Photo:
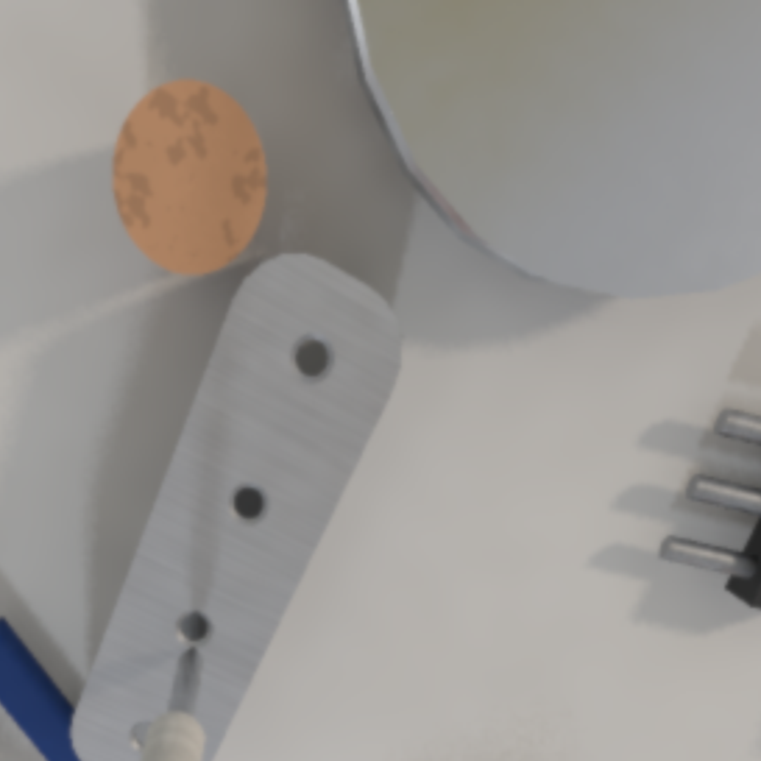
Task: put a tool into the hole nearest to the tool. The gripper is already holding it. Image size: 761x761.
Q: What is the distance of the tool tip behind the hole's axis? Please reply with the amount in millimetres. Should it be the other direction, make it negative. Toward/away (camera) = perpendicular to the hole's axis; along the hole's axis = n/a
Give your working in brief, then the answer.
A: Tip at (193, 647), hole at (194, 629)
Gap along the axis ≈ 1.1 mm
Pushed straight in, it lands at (194, 645)
Its miss has a component of 16.3 px away from the viewer
Scale that way ≈ 4.91 px/mm
Offset = 16.3 / 4.91 = 3.3 mm
Final answer: 3.3
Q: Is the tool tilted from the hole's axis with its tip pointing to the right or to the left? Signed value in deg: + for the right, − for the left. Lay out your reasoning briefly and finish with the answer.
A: Tip at (193, 647)
30 mm back along its center line: (180, 715)
If it were straight, that would be at (185, 707)
The difference has a component of 3.4 px to the left
At about 5.77 px/mm, that's 3.4 / 5.77 = 0.6 mm
Its rear end leans asin(0.6 / 30) = 1° that way, so its tip points to the right
Final answer: 1
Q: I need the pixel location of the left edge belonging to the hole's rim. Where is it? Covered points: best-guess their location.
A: (180, 626)
